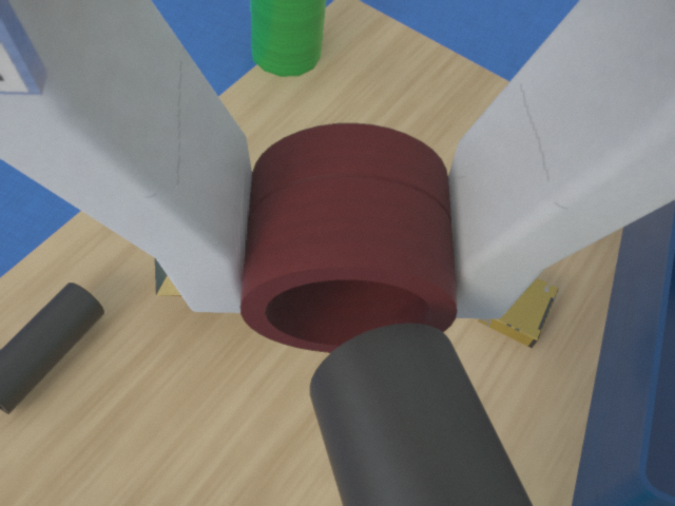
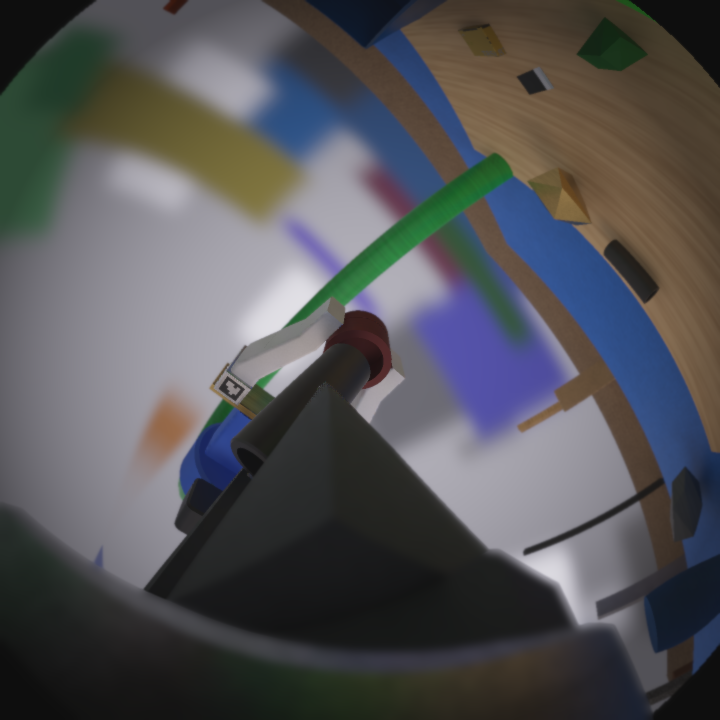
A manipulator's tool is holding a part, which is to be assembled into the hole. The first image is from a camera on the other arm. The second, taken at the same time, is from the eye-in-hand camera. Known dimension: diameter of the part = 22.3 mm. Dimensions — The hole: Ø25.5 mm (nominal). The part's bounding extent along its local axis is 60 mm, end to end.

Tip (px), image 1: (382,374)
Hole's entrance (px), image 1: (348,316)
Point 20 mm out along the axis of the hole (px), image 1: (346,447)
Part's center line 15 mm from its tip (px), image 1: (418,463)
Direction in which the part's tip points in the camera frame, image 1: [-0.27, -0.67, 0.69]
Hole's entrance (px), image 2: (356,361)
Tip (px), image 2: (347,366)
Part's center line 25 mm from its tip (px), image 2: (316,399)
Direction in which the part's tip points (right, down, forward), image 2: [0.42, -0.50, 0.75]
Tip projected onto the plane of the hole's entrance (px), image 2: (348,355)
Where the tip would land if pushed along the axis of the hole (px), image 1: (381,316)
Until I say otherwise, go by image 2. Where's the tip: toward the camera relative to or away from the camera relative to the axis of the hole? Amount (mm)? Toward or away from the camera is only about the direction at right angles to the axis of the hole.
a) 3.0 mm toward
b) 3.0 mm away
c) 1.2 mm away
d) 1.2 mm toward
a
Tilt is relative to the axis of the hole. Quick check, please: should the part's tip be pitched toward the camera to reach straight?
No
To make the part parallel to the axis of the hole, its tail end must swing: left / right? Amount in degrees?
24° right
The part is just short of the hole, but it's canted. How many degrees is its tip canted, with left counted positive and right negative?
-24°
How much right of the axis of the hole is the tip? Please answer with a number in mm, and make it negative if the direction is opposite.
-4.2
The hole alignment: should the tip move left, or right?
Right
